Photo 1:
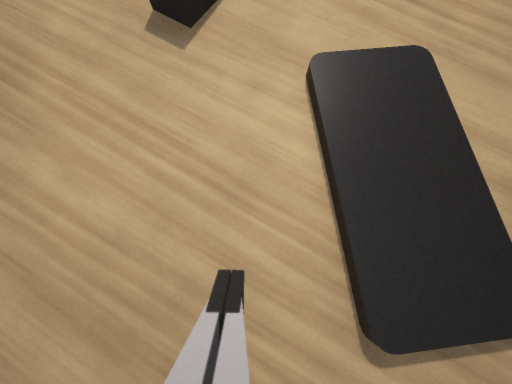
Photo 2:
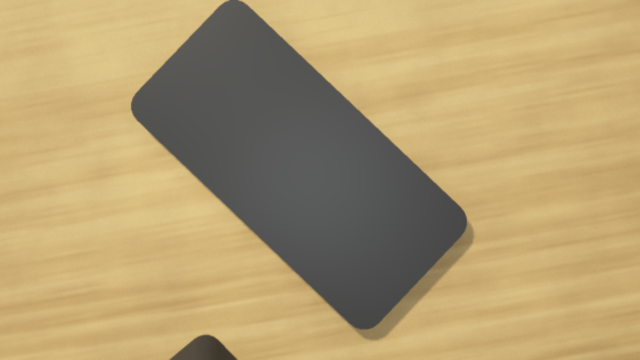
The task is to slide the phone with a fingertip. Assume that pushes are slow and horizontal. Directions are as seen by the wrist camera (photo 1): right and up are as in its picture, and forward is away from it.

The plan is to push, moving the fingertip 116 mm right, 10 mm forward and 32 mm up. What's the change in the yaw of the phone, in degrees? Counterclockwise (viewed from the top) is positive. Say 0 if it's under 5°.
33
